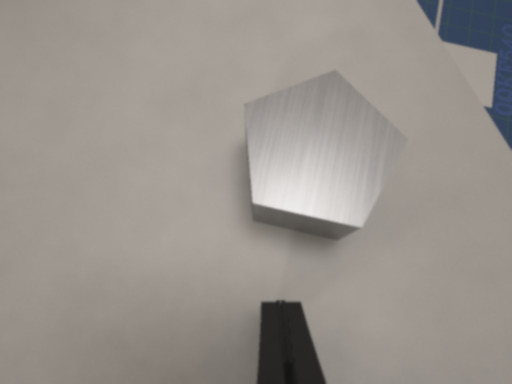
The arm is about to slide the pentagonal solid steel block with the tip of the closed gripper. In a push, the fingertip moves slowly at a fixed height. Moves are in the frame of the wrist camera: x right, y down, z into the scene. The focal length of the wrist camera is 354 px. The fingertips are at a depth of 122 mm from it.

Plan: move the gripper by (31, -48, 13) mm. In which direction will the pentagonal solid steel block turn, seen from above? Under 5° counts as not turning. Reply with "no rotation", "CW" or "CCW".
CCW

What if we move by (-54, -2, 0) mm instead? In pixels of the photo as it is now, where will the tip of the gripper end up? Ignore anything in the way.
(123, 313)

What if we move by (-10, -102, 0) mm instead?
(250, 24)
